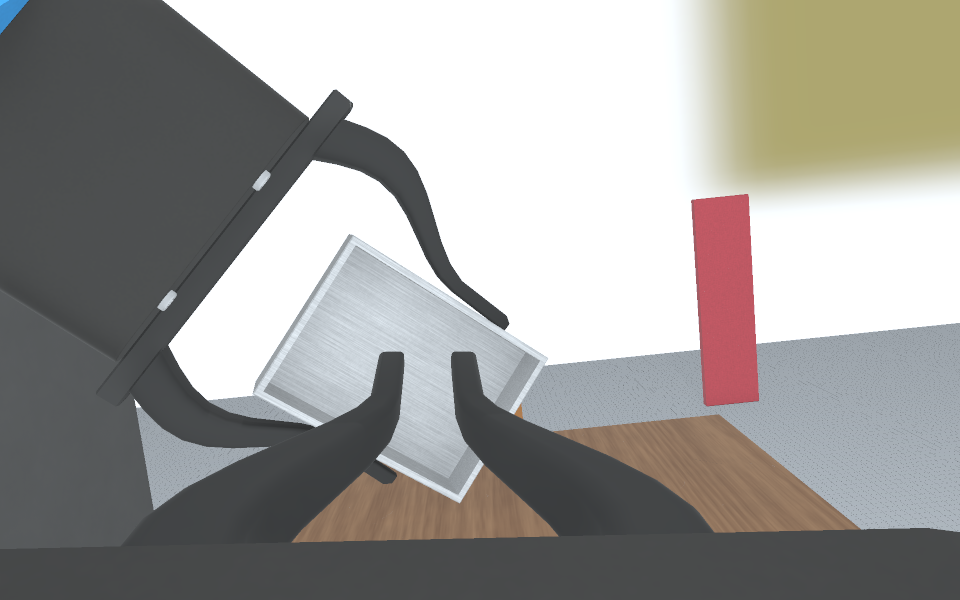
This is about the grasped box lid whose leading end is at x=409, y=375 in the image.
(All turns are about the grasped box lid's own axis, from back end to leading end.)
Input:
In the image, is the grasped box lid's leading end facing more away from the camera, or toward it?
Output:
Toward
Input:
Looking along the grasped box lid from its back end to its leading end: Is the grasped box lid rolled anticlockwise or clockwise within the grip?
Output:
Clockwise
